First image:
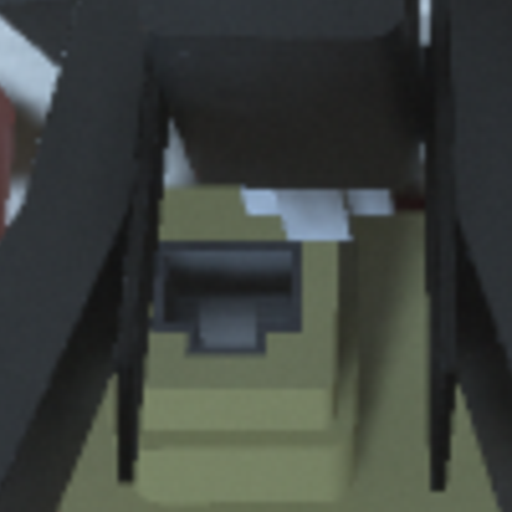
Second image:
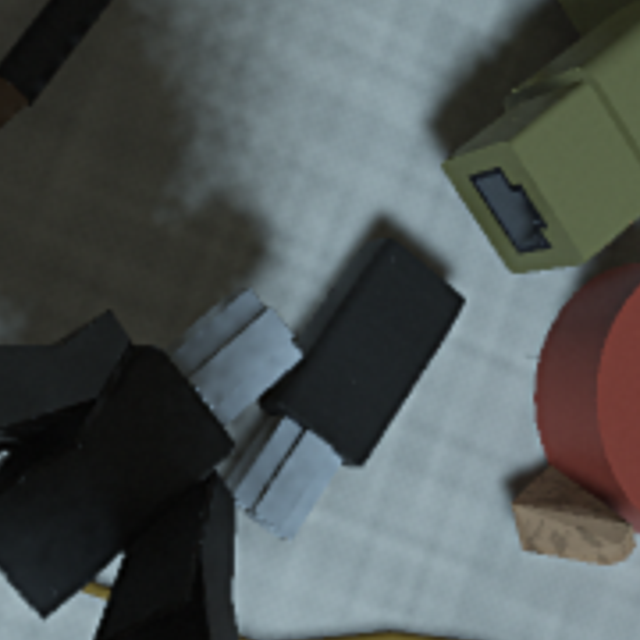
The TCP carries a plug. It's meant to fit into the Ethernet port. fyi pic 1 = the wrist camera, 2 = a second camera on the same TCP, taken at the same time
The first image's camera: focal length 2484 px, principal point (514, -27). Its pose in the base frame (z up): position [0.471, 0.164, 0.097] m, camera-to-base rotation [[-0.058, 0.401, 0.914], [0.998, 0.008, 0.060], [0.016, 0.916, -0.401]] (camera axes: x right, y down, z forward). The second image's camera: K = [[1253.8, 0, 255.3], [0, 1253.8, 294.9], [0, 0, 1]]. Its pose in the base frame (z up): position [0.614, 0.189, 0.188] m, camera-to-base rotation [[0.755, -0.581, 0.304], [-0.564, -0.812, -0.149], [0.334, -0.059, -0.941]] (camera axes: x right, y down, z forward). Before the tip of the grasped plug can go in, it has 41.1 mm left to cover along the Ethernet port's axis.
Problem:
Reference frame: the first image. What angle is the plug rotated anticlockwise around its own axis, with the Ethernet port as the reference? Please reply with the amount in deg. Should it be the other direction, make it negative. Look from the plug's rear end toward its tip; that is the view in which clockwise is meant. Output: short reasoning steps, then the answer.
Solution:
Across its tip, its midline runs from (250, 175) to (392, 176)
Matched to the Ethernet port, that would run from (250, 177) to (392, 175)
So it's rolled about 1° clockwise
So: -1

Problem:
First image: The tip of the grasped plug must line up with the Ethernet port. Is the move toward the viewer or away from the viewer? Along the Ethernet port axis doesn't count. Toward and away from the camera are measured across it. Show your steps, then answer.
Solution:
The first image: tip at (321, 176), Ethernet port at (227, 286)
The second image: tip at (268, 322), Ethernet port at (509, 211)
Let g be the gap along the axis, d the offset away from the first image's camera, and s the offset to the right in the first image
s ≈ 9.2 mm
In the first image it looks 7.4 mm out along the axis: 0.29 g + 0.96 d - 0.06 s = 7.4
In the second image it looks 33.5 mm out along the axis: 0.87 g + 0.48 d - 0.06 s = 33.5
Solving: g = 41.5 mm, d = -4.2 mm
So: away

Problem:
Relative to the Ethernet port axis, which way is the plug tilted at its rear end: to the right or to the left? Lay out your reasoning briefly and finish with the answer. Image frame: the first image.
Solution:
Tip at (321, 176)
30 mm back along its center line: (293, 46)
If it were straight, that would be at (316, 37)
The difference has a component of 23.5 px to the left
At about 14.25 px/mm, that's 23.5 / 14.25 = 1.6 mm
Its rear end leans asin(1.6 / 30) = 3° that way, so its tip points to the right
So: left
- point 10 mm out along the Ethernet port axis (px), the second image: (461, 250)
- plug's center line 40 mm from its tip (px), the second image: (36, 525)
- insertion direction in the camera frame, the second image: [0.76, -0.58, 0.30]
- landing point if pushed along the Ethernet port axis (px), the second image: (484, 153)
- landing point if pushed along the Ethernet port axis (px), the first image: (327, 315)

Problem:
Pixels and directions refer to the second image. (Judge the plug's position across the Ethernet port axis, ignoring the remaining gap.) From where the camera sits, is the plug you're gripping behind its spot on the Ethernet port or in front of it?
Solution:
In front
